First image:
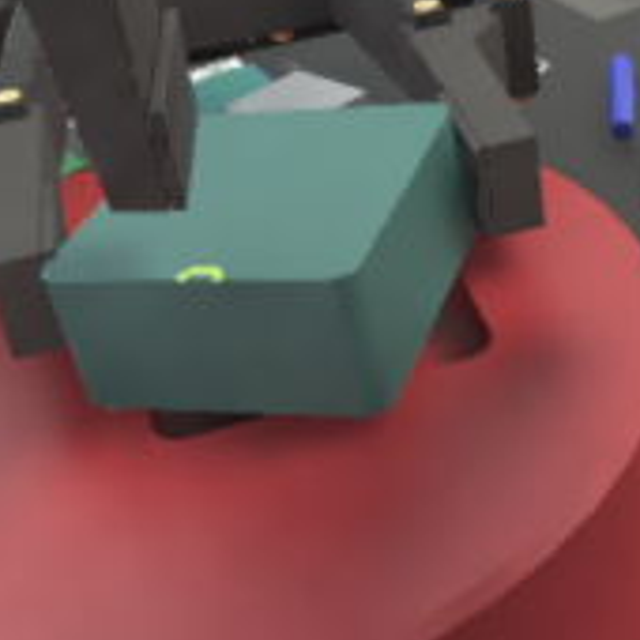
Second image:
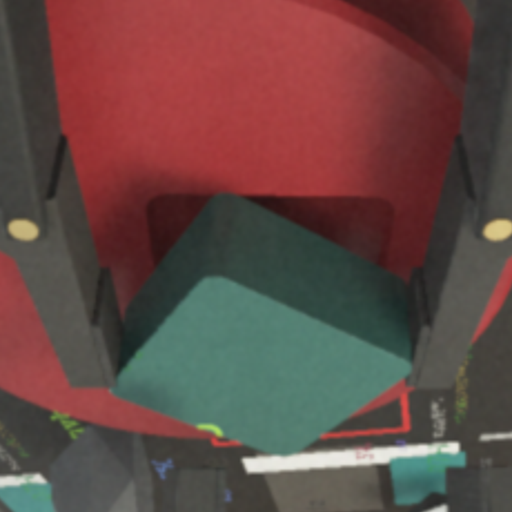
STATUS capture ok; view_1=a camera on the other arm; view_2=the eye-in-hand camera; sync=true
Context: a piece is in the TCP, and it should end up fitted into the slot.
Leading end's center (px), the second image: (261, 298)
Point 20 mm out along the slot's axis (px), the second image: (268, 352)
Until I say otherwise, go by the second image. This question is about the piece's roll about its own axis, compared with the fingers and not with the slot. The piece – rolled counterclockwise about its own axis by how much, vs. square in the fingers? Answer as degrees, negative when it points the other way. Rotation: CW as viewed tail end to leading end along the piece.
-32
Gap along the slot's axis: 2.2 mm
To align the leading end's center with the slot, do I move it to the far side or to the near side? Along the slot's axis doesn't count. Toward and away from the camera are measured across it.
Near side
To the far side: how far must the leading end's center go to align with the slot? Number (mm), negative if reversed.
-4.2
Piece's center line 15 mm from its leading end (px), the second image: (256, 352)
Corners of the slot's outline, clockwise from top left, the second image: (142, 193), (398, 196), (370, 347), (166, 344)
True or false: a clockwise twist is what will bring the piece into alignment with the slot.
False
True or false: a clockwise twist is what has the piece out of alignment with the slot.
True
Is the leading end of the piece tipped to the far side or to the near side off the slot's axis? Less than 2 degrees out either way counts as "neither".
neither
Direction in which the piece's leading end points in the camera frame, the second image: [0.07, -0.79, 0.61]
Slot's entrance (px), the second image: (269, 279)
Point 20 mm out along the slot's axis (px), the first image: (275, 195)
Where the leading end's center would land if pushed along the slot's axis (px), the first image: (294, 322)
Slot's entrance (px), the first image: (300, 305)
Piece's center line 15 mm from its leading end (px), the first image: (267, 227)
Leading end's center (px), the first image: (291, 310)
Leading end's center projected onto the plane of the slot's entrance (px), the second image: (261, 291)
